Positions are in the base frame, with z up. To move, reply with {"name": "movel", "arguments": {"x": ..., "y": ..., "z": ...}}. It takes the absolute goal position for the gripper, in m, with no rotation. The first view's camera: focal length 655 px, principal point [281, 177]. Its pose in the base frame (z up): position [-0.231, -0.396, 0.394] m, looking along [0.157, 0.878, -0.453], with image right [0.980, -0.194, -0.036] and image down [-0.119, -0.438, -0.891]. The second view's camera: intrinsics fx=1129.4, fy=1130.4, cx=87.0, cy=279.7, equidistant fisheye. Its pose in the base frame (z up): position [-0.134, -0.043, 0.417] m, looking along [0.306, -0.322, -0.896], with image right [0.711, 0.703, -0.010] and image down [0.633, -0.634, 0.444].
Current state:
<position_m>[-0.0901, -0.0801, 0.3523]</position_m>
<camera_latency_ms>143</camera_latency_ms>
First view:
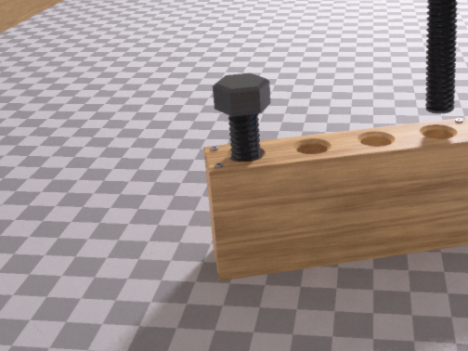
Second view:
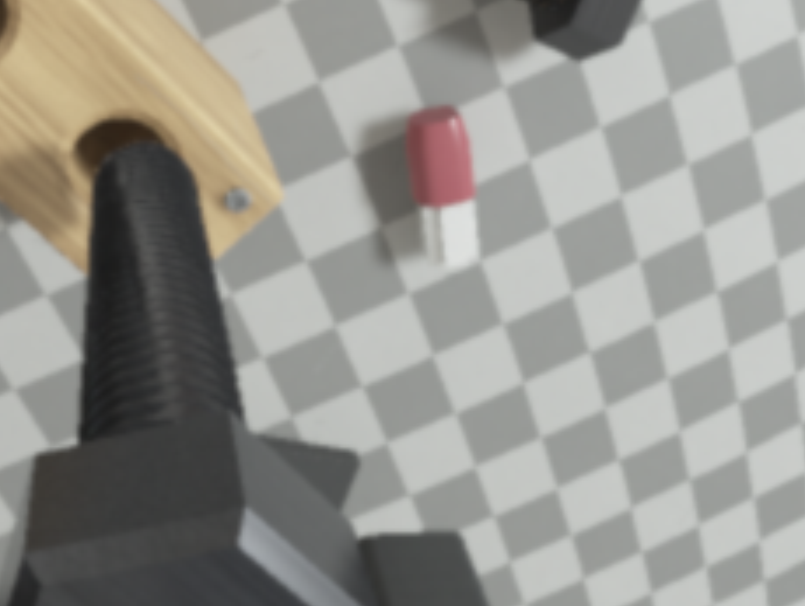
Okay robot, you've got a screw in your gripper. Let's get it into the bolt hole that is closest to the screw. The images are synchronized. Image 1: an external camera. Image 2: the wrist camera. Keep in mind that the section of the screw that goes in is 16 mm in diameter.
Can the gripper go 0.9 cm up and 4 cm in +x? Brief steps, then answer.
Now at [-0.0901, -0.0801, 0.3523]
Move by [0.0400, 0.0000, 0.0090]
x: -0.0901 + 0.0400 = -0.0501
y: -0.0801 + 0.0000 = -0.0801
z: 0.3523 + 0.0090 = 0.3613
Answer: {"name": "movel", "arguments": {"x": -0.0501, "y": -0.0801, "z": 0.3613}}

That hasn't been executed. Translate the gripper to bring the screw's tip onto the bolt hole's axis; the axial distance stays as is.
{"name": "movel", "arguments": {"x": -0.0916, "y": -0.0834, "z": 0.3523}}
